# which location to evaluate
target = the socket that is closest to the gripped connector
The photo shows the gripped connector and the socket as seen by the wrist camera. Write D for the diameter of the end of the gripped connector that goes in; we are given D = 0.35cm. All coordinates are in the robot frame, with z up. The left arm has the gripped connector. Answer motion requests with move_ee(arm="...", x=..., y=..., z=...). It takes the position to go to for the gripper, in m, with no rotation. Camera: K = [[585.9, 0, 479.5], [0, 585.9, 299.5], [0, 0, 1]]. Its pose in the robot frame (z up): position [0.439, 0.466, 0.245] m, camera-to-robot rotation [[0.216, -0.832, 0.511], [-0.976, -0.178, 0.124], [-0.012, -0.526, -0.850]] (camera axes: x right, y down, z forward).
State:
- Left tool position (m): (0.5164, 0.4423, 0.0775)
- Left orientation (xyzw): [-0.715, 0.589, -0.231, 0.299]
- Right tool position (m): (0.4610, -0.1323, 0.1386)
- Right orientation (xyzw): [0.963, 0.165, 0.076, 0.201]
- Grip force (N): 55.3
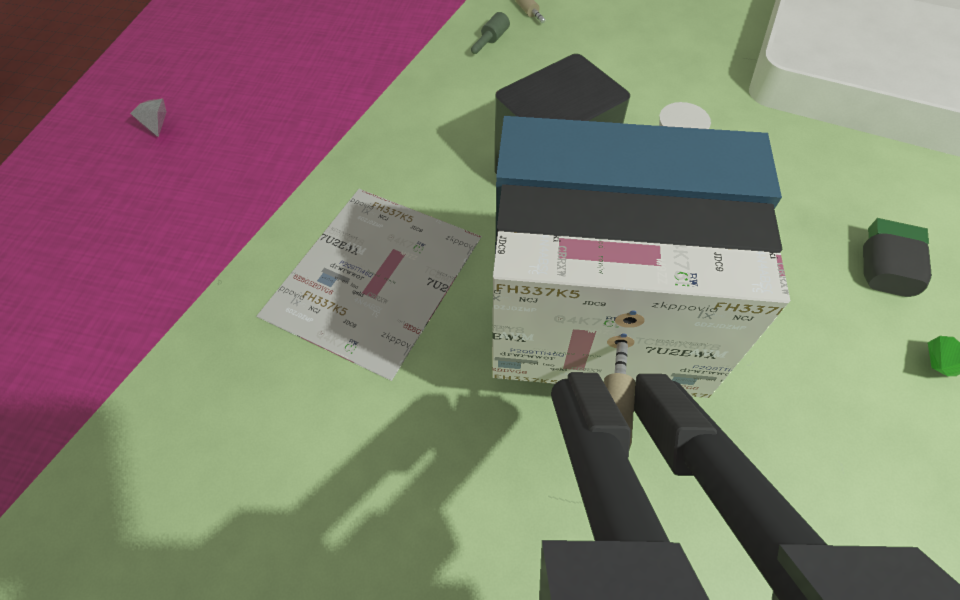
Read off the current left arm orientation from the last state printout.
[-0.715, 0.589, -0.231, 0.299]
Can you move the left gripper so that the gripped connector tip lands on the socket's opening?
move_ee(arm="left", x=0.5166, y=0.4430, z=0.0780)
